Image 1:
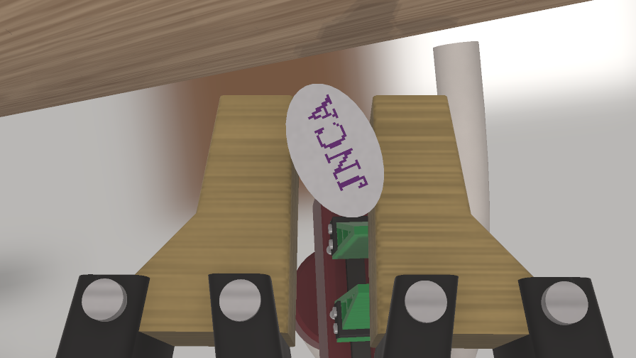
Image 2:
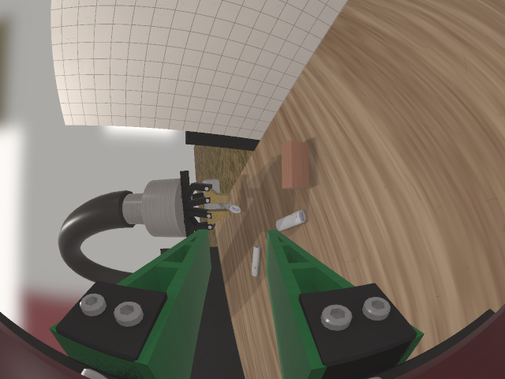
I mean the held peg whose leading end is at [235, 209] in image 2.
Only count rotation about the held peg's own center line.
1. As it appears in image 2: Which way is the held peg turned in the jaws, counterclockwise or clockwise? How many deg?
clockwise, 24°
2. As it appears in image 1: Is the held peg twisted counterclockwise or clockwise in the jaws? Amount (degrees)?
counterclockwise, 24°
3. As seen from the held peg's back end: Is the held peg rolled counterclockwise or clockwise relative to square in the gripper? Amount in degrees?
counterclockwise, 24°
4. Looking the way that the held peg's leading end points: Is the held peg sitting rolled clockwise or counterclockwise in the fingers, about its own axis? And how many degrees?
counterclockwise, 24°
